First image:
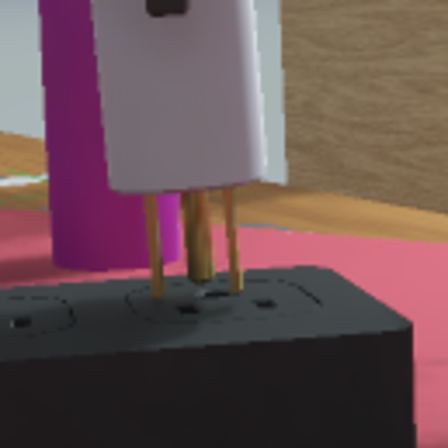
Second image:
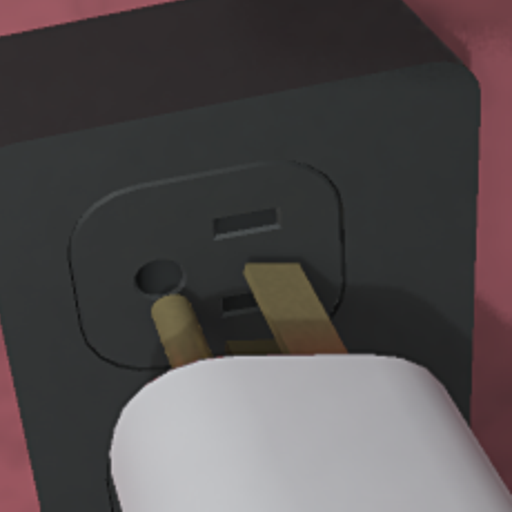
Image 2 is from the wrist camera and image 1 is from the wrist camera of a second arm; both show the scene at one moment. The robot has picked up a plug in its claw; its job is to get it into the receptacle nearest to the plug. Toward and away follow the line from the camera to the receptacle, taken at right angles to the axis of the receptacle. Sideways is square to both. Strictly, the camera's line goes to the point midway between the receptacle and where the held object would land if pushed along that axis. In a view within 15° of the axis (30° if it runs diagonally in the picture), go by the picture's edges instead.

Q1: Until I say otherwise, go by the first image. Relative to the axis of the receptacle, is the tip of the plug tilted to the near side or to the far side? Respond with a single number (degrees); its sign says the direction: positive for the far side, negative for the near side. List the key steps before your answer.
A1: If it were straight, the plug would be seen about 79° from end-on
It's seen about 78° from end-on
Its tail end leans 79 - 78 = 1° to the near side, so its tip points to the far side
So: +1
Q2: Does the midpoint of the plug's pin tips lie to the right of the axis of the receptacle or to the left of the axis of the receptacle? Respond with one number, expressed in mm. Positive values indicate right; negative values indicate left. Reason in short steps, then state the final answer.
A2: Tip at (199, 287), receptacle at (220, 300)
Gap along the axis ≈ 2.5 mm
Pushed straight in, it lands at (200, 301)
Its miss has a component of 19.7 px left
Scale that way ≈ 6.0 px/mm
Offset = 19.7 / 6.0 = 3.3 mm
So: -3.3
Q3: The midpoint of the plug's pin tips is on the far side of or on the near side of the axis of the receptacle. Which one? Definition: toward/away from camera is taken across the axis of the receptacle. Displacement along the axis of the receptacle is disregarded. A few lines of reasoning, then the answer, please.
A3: The first image: tip at (199, 287), receptacle at (220, 300)
The second image: tip at (217, 305), receptacle at (207, 271)
Let g be the gap along the axis, d the offset away from the first image's camera, and s the offset to the right in the first image
s ≈ -3.3 mm
In the first image it looks 2.3 mm out along the axis: 0.98 g + 0.2 d = 2.3
In the second image it looks -0.6 mm across the axis (right is positive): -0.92 d + 0.4 s = -0.6
Solving: g = 2.5 mm, d = -0.8 mm
So: near side
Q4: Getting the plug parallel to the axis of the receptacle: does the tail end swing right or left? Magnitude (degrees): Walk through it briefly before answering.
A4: Tip at (199, 287)
30 mm back along its center line: (183, 110)
If it were straight, that would be at (191, 109)
The difference has a component of 7.8 px left
At about 6.11 px/mm, that's 7.8 / 6.11 = 1.3 mm
Its tail end leans asin(1.3 / 30) = 2° that way, so its tip points right
So: right, 2 degrees
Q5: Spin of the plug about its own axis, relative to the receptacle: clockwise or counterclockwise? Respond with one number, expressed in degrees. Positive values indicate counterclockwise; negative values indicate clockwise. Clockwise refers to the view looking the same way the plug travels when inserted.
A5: -14
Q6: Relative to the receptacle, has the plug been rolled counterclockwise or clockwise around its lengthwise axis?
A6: clockwise
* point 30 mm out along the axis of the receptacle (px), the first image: (212, 122)
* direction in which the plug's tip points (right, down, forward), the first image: [0.10, 0.98, 0.15]
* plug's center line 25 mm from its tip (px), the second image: (297, 484)
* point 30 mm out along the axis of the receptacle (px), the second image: (301, 476)
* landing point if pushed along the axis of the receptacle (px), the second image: (211, 291)
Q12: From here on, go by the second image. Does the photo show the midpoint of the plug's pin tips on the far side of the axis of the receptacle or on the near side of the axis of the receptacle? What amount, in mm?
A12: far side, 3.3 mm
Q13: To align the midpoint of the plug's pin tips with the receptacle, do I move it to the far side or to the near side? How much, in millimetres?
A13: near side, 3.3 mm
